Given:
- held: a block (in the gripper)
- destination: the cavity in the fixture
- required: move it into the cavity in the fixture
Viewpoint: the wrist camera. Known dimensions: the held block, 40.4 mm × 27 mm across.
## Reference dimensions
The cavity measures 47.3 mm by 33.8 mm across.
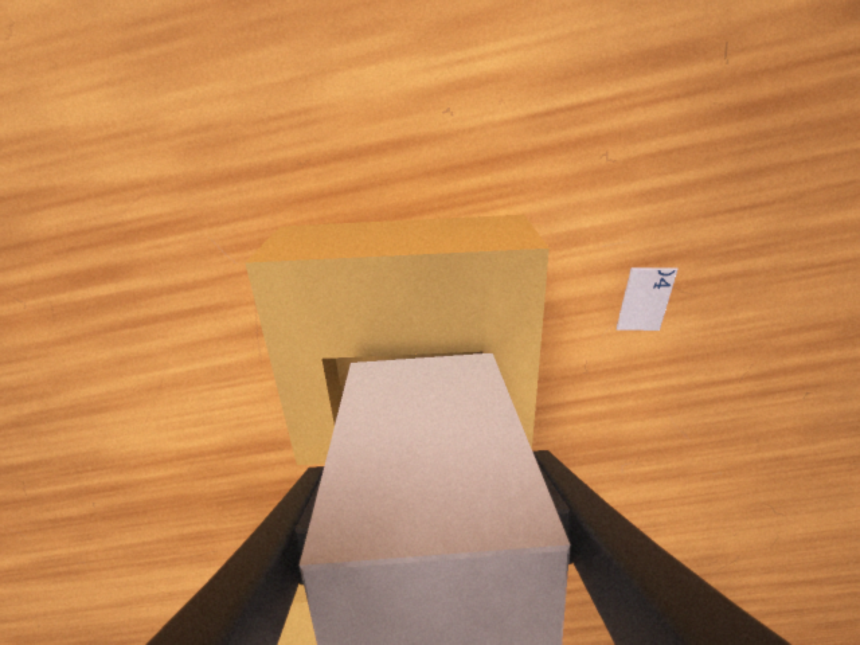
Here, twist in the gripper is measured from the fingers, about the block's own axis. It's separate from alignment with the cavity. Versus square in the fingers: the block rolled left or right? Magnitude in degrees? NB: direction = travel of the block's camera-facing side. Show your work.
Across its leading end, its midline runs from [358, 402] to [490, 393]
Square in the fingers, that would run from [358, 402] to [490, 393]
So it's rolled about 0°
Final answer: 0°
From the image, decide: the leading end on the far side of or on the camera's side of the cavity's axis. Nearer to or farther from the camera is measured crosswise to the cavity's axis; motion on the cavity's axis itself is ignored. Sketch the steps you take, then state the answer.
Leading end at [424, 397], cavity at [406, 400]
Gap along the axis ≈ 4.1 mm
Pushed straight in, it lands at [424, 389]
Its miss has a component of 12.0 px towards the camera
Scale that way ≈ 2.6 px/mm
Offset = 12.0 / 2.6 = 4.6 mm
Final answer: camera's side
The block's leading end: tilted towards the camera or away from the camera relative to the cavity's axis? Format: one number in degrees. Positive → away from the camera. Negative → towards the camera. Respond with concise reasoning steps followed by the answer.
Leading end at [424, 397]
50 mm back along its center line: [433, 535]
If it were straight, that would be at [424, 556]
The difference has a component of 19.5 px towards the camera
At about 3.27 px/mm, that's 19.5 / 3.27 = 6.0 mm
Its rear end leans asin(6.0 / 50) = 7° that way, so its leading end points away from the camera
Final answer: +7
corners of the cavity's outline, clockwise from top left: [321, 358], [483, 351], [481, 438], [337, 444]
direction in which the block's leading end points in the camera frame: [-0.04, -0.37, 0.93]
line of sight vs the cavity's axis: 39°
